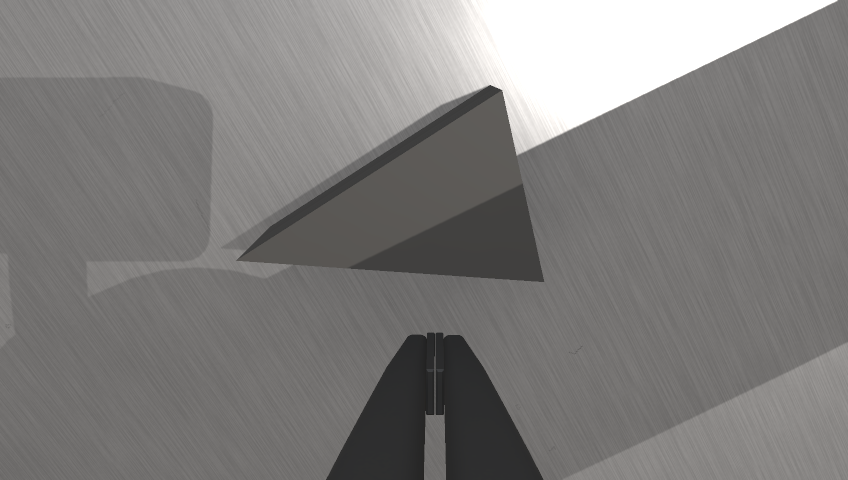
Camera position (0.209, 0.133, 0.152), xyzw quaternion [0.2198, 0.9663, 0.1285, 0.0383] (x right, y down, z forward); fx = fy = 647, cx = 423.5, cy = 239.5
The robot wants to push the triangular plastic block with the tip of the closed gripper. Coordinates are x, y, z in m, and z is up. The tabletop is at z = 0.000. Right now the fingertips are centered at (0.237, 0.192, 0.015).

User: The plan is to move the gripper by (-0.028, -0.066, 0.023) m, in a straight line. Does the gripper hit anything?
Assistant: Yes.

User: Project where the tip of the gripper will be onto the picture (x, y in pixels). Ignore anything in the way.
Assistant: (416, 17)

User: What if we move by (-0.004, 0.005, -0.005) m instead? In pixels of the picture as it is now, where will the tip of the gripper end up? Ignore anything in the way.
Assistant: (457, 355)

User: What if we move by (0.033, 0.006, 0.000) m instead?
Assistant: (321, 429)
